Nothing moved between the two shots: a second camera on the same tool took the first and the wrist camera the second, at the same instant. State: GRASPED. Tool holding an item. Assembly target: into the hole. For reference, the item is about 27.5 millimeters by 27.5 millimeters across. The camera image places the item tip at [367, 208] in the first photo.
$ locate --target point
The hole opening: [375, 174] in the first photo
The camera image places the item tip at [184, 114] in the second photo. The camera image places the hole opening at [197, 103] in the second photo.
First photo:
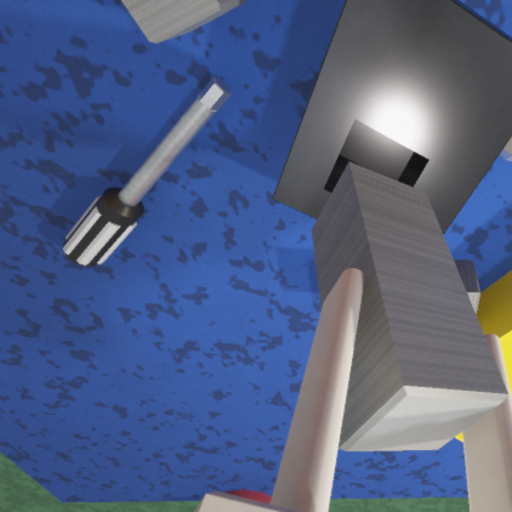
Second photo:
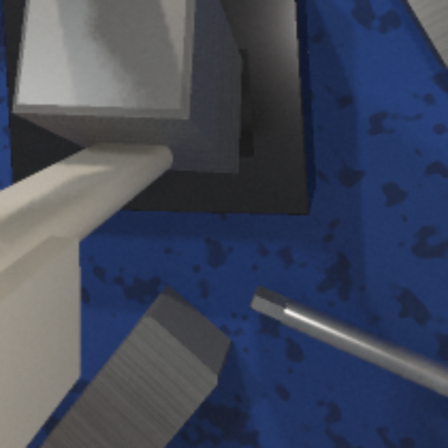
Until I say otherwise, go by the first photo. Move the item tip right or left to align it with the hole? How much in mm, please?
Right, 0.3 mm
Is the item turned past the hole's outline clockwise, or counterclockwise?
clockwise
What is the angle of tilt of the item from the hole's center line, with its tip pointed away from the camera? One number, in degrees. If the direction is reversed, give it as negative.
-9
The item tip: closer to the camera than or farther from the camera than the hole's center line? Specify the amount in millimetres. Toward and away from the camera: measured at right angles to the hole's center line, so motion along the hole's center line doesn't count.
Farther, 1.5 mm
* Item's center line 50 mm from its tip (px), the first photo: [400, 335]
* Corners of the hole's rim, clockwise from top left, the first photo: [354, 118], [429, 159], [392, 222], [323, 189]
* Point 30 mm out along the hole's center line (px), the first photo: [368, 214]
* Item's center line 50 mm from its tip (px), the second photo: [138, 64]
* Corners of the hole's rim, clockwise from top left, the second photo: [144, 53], [247, 48], [253, 156], [150, 155]
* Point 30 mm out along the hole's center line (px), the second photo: [172, 118]
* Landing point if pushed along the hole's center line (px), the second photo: [203, 103]
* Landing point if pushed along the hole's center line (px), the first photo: [373, 178]
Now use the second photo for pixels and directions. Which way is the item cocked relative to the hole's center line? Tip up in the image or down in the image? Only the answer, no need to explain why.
Down
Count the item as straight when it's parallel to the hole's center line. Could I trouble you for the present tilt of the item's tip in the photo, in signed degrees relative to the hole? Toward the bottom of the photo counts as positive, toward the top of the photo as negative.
+18°
